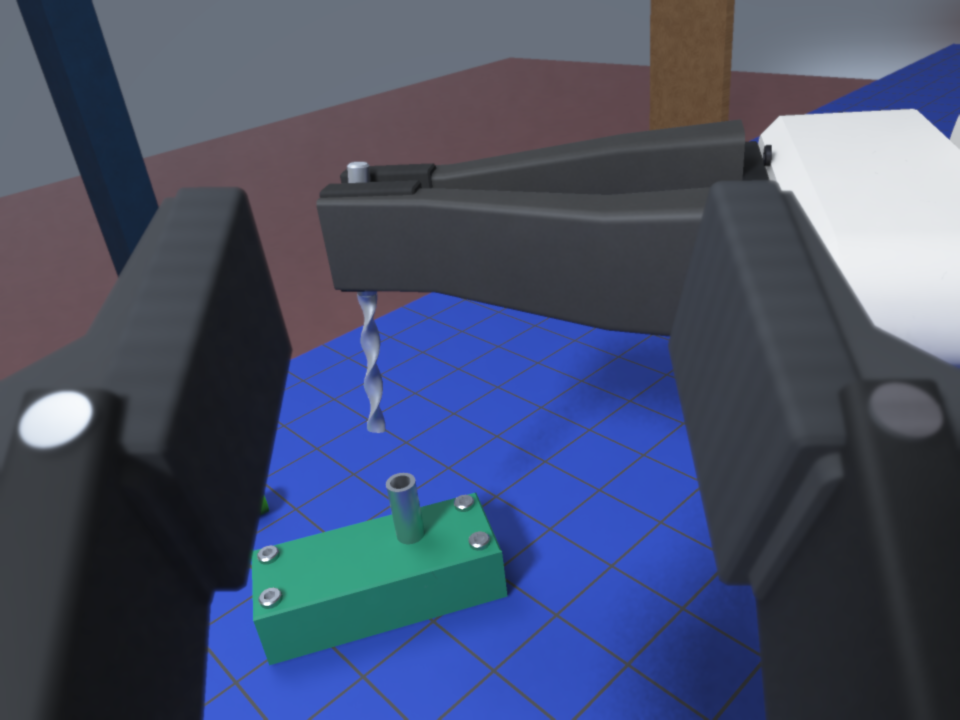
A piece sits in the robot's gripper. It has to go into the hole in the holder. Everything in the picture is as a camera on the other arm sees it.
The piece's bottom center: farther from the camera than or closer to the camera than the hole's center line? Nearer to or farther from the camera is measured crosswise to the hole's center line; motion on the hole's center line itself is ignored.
closer
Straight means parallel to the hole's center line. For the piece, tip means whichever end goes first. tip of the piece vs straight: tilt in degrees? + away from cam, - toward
-3°
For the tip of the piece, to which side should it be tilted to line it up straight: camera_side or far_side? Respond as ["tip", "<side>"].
["tip", "far_side"]
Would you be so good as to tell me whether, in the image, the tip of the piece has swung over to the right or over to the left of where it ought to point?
It has swung 7° over to the left.
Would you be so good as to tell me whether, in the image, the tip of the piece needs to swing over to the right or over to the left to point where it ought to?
It needs to swing 7° over to the right.
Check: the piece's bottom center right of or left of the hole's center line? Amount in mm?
3.9 mm left
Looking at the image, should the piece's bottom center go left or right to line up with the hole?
right
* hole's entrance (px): [400, 482]
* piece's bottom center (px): [376, 430]
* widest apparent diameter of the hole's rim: 21 px
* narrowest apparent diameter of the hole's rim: 13 px
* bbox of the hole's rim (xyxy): [390, 475, 410, 488]
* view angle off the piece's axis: 59°
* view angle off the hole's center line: 52°
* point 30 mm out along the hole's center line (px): [384, 399]
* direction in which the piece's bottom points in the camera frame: [0.00, 0.90, 0.43]
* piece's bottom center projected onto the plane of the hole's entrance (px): [389, 490]
